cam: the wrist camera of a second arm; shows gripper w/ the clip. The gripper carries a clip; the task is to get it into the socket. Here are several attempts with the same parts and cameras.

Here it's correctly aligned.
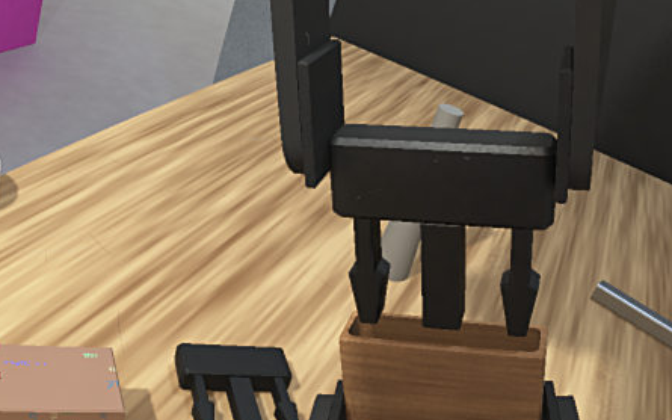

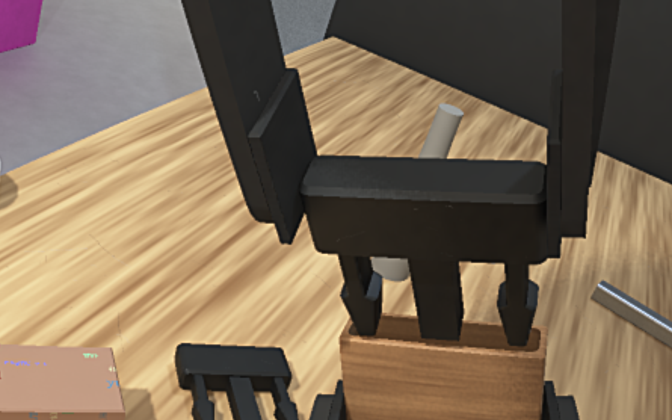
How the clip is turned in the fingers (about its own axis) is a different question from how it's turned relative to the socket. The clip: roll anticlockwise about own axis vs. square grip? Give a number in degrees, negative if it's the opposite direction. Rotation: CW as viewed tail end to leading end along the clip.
0
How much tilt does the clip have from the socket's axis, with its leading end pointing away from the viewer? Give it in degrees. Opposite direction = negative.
18
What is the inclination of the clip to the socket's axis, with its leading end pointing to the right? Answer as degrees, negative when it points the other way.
5
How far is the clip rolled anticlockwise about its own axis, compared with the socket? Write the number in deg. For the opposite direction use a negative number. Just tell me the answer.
0
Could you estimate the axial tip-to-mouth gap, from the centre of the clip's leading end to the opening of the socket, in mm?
3.2

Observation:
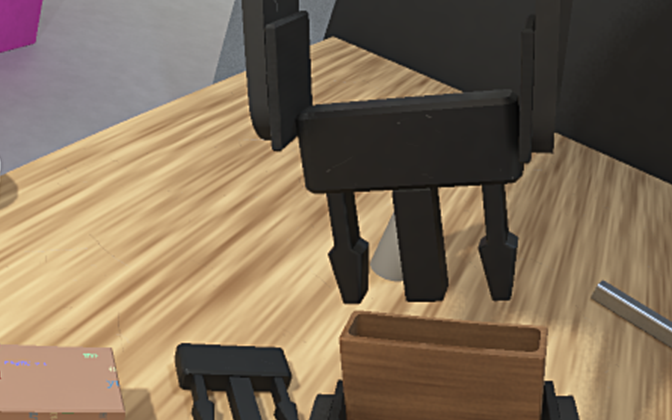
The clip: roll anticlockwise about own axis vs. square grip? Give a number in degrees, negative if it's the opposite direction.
0
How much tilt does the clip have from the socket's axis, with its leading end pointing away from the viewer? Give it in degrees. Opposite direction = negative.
-6
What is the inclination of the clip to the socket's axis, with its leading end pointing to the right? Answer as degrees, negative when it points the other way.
5
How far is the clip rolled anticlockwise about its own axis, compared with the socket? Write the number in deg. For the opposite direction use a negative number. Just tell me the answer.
1
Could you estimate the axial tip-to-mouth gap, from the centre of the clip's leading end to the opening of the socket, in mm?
7.8

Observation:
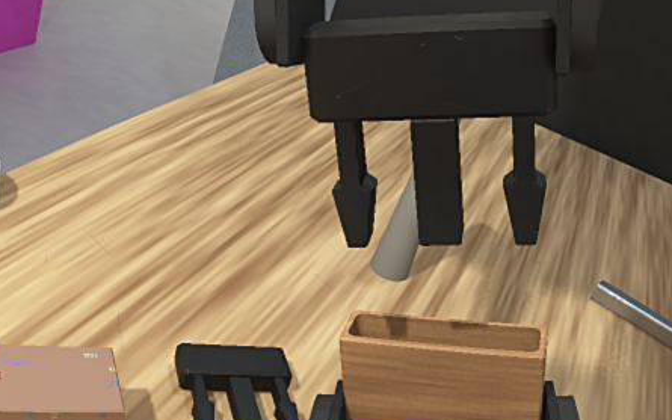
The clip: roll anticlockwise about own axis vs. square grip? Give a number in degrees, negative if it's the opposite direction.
5
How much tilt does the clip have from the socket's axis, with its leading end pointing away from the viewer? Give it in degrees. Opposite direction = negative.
0
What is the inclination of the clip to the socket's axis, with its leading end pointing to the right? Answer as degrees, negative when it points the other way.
3
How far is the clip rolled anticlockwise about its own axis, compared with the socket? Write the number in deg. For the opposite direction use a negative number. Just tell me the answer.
5
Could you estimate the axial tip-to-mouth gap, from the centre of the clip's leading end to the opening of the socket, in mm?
24.0

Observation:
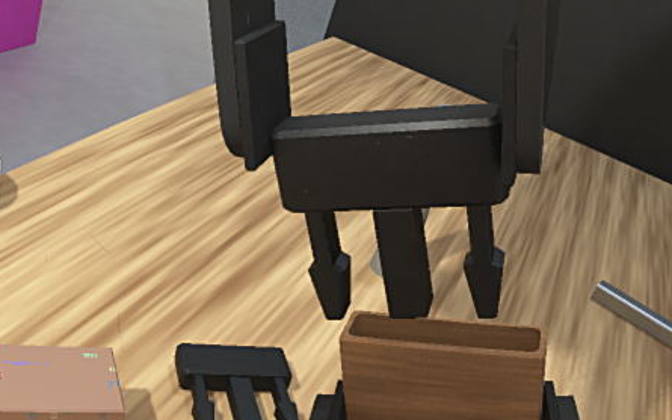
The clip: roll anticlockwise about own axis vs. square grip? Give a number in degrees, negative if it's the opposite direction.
2
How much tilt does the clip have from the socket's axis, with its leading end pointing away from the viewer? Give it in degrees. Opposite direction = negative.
0
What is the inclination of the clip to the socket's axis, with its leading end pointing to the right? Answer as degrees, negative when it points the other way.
6
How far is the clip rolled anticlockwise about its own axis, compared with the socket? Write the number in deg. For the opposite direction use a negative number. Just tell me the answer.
2
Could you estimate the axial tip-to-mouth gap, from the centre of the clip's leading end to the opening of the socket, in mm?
7.4

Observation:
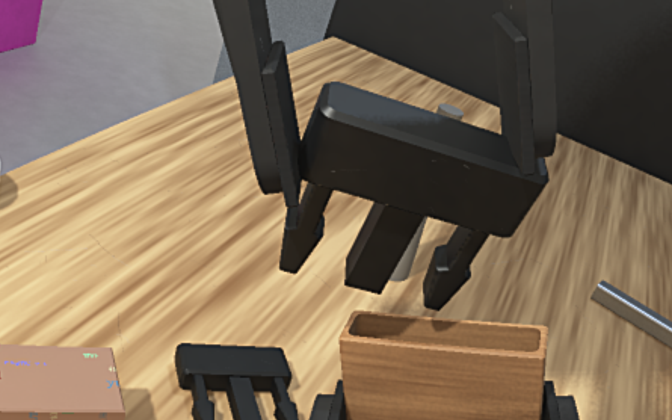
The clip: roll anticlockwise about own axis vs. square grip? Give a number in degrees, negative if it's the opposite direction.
-6
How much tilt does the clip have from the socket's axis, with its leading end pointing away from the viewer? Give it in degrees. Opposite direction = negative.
19
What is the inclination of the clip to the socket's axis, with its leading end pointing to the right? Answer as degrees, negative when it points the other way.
-23
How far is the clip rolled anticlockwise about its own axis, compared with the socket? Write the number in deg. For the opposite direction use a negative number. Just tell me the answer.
16
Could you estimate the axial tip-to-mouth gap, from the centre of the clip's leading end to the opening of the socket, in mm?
11.5
